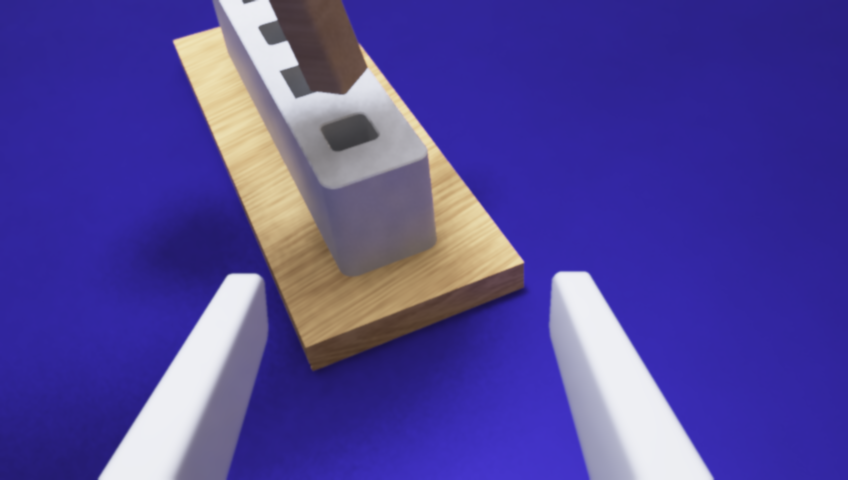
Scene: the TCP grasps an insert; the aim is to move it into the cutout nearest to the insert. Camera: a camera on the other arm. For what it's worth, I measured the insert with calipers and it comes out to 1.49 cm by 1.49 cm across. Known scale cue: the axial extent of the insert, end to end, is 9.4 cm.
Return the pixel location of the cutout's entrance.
(349, 131)

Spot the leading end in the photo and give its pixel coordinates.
(339, 80)

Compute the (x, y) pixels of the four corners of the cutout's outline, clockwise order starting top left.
(318, 125), (363, 111), (380, 136), (334, 152)

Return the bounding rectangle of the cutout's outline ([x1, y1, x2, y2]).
[318, 111, 380, 152]

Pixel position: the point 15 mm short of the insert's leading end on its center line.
(322, 39)

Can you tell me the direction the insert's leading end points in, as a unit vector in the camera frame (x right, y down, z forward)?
[0.28, 0.68, 0.68]

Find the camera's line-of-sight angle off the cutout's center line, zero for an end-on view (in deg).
53°

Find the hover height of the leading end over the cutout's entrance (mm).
16 mm

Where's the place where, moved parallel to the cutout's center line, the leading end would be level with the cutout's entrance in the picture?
(347, 121)

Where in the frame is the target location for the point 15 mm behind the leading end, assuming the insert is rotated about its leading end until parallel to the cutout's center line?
(332, 38)

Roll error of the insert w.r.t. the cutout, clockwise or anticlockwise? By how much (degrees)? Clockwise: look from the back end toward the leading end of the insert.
Anticlockwise, 36°

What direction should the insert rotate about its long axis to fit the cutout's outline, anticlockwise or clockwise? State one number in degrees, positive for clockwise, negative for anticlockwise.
36

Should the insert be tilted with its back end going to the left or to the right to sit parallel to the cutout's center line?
Right

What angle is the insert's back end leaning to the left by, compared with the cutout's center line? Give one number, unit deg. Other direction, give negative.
11

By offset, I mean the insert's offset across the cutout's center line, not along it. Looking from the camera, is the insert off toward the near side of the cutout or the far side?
Far side
